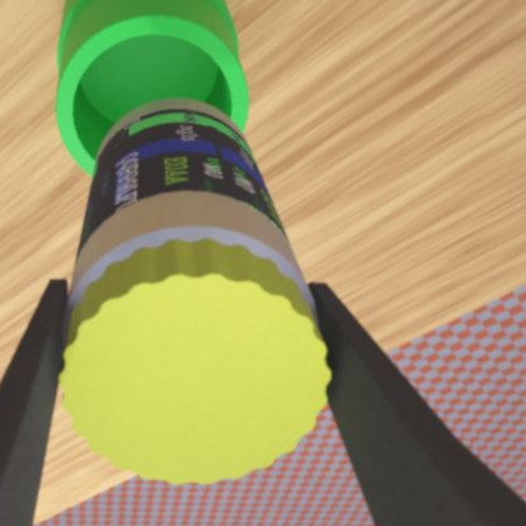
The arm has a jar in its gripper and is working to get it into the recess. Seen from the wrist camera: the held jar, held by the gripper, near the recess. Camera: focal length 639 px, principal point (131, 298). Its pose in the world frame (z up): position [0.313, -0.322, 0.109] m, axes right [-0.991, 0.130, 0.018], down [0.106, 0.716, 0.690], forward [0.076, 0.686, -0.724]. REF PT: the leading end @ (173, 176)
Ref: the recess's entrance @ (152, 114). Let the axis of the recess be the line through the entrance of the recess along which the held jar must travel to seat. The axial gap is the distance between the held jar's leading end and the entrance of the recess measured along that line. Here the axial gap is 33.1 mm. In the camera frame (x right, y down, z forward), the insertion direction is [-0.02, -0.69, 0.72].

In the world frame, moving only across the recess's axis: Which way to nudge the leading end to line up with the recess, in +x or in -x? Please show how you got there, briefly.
Move right ≈ -4.6 mm, along [-1.00, 0.01, 0.00]
Move away from the camera ≈ -3.2 mm, along [0.01, 1.00, 0.00]
x: -4.6 × -1.0 + -3.2 × 0.01 = 4.6 mm
Answer: +x

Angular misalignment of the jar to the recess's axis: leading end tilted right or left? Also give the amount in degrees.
right, 1 deg

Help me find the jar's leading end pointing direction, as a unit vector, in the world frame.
[-0.01, 0.21, -0.98]

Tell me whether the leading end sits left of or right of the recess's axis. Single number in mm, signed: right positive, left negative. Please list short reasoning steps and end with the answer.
Leading end at (173, 176), recess at (152, 114)
Gap along the axis ≈ 33.1 mm
Pushed straight in, it lands at (166, 121)
Its miss has a component of 13.9 px right
Scale that way ≈ 3.03 px/mm
Offset = 13.9 / 3.03 = 4.6 mm
Answer: 4.6

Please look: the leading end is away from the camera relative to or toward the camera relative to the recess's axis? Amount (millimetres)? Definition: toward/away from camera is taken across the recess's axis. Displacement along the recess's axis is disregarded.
away, 3.2 mm

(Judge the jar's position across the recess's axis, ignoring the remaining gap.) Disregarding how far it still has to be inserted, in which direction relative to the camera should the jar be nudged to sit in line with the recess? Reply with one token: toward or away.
toward

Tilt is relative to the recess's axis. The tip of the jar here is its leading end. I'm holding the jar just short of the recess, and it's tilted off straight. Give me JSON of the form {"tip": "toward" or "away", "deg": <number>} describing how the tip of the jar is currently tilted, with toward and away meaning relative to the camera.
{"tip": "away", "deg": 12}

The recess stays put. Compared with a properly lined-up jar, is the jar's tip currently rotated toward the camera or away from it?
The tip is rotated 12° away from the camera.

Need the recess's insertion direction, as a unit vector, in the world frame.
[0.00, 0.00, -1.00]
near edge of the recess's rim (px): (143, 35)
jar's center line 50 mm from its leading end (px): (180, 256)
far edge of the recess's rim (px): (159, 181)
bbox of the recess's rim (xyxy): [72, 34, 231, 182]
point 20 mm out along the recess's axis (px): (154, 146)
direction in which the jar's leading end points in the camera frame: [0.02, -0.52, 0.85]
